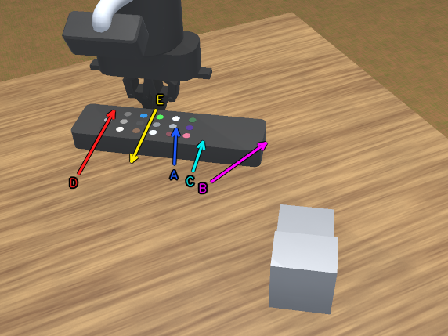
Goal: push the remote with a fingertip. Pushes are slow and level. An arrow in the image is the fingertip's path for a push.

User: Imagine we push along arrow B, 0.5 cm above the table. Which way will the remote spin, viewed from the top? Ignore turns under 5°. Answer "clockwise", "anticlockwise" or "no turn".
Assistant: anticlockwise

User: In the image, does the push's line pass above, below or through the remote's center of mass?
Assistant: Below it

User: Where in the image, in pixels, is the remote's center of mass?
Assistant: (169, 134)

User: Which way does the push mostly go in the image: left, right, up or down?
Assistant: right

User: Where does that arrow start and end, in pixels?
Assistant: From (211, 181) to (265, 143)
